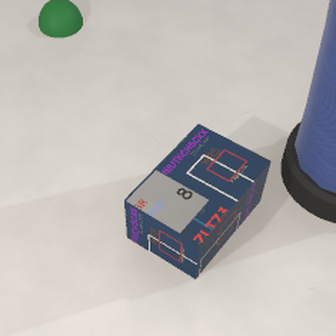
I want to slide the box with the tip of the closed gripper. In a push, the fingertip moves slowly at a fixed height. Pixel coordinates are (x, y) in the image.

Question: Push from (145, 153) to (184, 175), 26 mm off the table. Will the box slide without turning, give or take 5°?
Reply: No.
